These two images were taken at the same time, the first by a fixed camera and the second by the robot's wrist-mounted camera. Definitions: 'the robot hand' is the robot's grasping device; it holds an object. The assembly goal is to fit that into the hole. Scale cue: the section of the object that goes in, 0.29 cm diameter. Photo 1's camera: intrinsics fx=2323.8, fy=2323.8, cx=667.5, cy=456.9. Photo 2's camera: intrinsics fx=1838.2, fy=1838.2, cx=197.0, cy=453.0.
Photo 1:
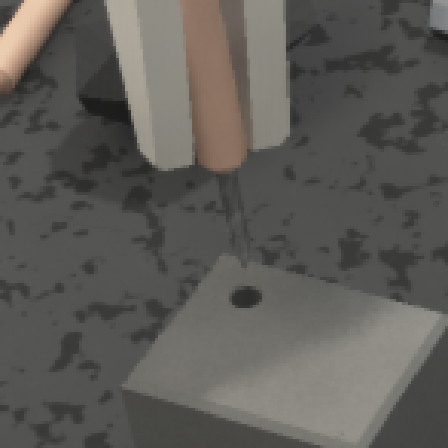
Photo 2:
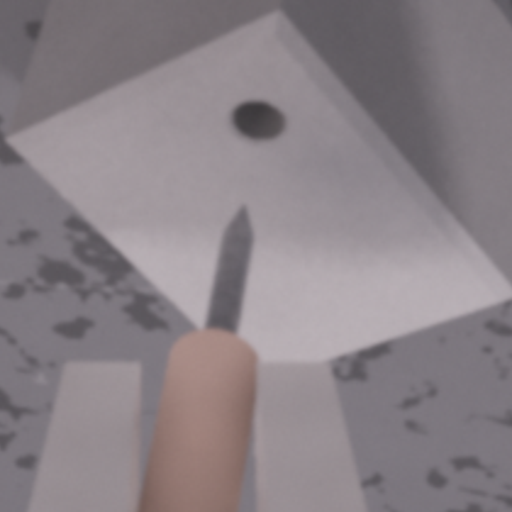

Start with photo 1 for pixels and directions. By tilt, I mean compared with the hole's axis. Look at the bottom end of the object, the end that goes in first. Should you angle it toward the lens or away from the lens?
away
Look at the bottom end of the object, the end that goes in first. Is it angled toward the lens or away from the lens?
toward
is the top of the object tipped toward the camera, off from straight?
no
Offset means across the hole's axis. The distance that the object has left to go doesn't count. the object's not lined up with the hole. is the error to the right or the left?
to the right
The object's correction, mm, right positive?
-0.7 mm
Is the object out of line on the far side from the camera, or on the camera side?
On the camera side, 2.5 mm.
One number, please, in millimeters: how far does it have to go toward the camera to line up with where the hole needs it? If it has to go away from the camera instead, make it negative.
-2.5 mm
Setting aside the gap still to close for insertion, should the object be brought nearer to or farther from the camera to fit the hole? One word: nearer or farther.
farther
